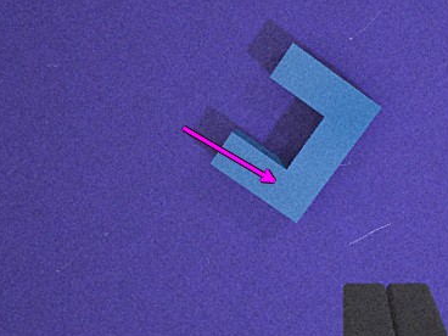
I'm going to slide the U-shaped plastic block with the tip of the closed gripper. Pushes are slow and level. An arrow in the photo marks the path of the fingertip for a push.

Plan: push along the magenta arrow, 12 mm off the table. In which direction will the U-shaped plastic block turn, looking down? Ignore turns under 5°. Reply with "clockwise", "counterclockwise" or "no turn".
counterclockwise
